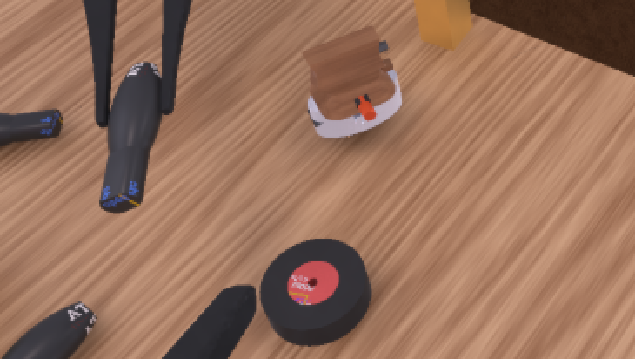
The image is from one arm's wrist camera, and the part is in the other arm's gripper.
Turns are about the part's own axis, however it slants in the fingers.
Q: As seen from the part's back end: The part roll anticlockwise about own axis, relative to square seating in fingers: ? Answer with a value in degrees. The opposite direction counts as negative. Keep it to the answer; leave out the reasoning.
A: -24
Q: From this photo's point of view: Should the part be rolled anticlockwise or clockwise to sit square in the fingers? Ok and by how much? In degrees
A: Clockwise, 24°
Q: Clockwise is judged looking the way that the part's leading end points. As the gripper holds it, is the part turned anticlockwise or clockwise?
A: Clockwise
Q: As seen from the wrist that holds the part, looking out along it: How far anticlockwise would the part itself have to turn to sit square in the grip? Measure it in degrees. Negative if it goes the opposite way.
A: +24
